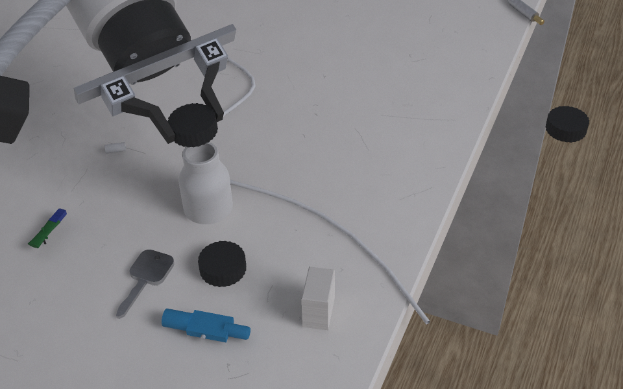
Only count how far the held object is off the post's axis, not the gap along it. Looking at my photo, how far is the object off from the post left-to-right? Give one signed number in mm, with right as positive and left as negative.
-1.7 mm

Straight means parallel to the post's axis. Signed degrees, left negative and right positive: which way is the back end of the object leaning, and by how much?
-3°

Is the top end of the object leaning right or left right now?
Left
